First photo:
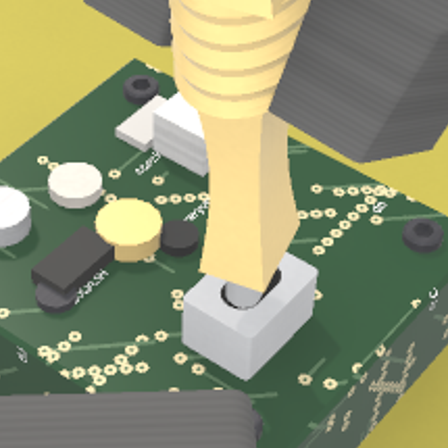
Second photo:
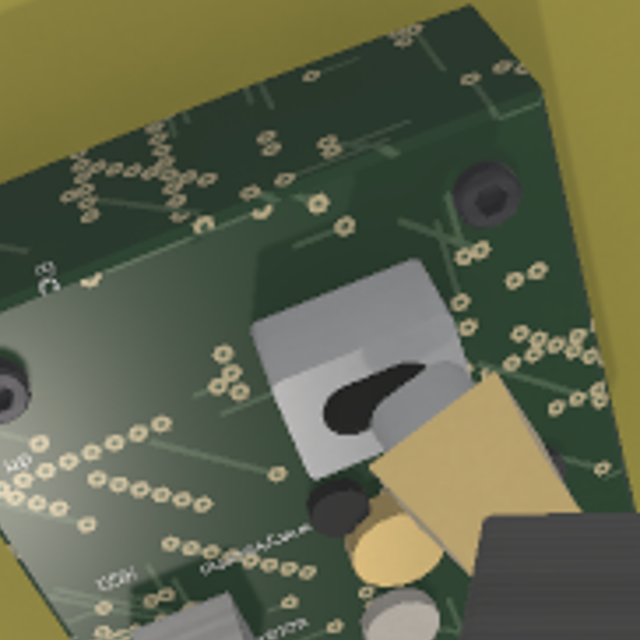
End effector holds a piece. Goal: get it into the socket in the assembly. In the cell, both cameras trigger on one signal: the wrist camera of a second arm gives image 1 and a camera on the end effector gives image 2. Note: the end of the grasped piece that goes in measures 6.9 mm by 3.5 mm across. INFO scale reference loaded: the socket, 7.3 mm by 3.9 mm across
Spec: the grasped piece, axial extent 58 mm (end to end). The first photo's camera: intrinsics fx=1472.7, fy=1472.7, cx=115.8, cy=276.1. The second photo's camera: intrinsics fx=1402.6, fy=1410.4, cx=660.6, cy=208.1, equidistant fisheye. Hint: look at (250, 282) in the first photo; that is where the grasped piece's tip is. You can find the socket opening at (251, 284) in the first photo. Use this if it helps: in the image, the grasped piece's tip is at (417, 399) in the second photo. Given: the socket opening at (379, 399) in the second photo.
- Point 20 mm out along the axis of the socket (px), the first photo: (264, 137)
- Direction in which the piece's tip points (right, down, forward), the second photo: [-0.53, -0.45, 0.72]

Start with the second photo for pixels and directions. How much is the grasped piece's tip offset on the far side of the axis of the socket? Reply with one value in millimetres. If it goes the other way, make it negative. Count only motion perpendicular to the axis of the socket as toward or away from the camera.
-1

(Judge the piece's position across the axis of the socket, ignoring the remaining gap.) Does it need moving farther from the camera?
Yes.
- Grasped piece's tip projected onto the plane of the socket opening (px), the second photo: (404, 373)

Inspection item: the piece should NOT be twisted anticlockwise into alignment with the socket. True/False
True

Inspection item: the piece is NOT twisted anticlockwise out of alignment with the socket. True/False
False
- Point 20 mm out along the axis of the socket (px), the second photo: (486, 621)
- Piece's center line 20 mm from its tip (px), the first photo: (248, 146)
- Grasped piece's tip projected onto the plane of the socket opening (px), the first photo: (248, 301)
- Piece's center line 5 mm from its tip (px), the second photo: (451, 445)
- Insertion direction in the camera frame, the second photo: [-0.43, -0.49, 0.75]
